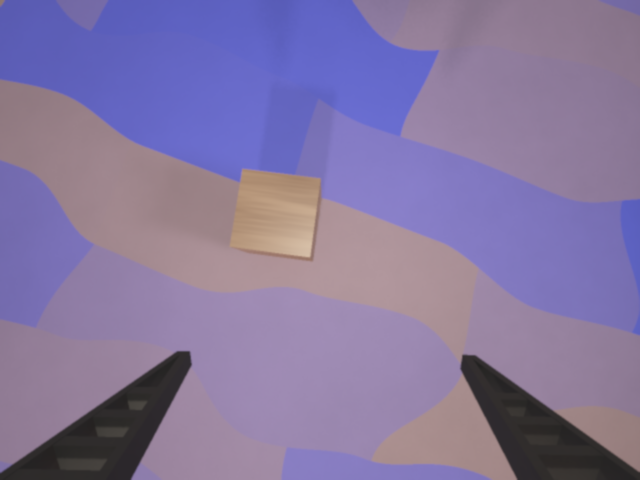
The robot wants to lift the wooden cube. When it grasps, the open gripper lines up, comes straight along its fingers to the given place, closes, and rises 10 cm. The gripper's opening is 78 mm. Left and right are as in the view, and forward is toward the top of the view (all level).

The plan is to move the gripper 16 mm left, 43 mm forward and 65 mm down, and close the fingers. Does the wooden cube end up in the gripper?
Yes

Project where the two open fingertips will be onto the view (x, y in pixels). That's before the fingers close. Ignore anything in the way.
[214, 238] and [372, 239]

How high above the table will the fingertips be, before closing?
17 mm
